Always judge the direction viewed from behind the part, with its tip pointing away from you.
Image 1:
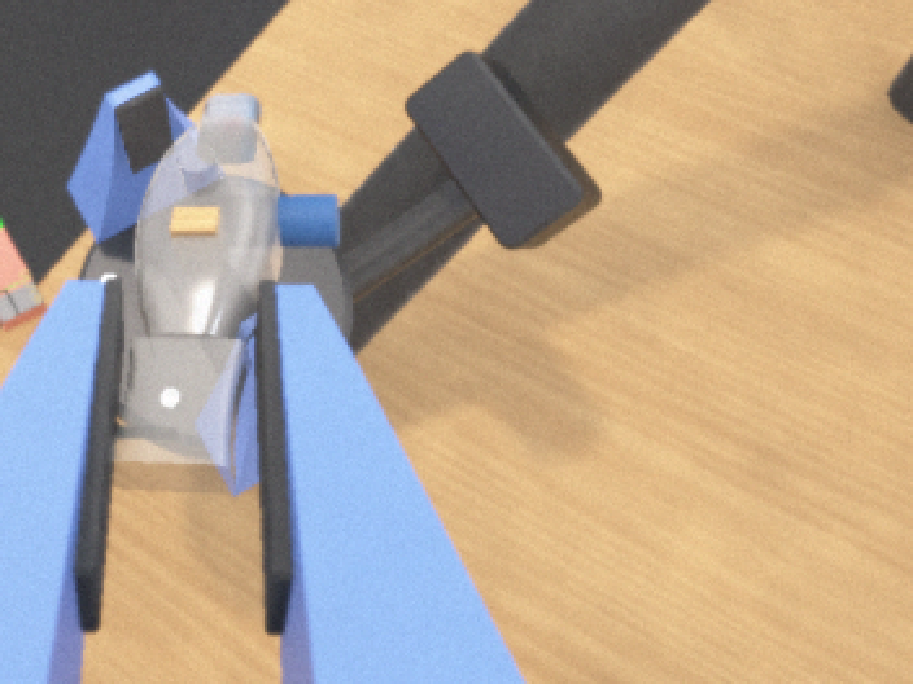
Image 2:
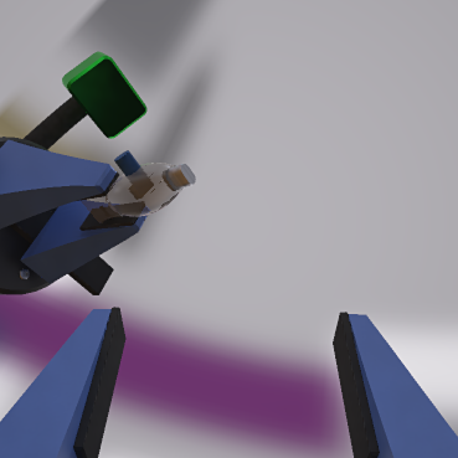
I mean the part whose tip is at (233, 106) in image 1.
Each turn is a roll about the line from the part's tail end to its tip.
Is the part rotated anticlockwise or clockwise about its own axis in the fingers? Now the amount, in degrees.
11° anticlockwise
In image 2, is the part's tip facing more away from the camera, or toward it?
toward
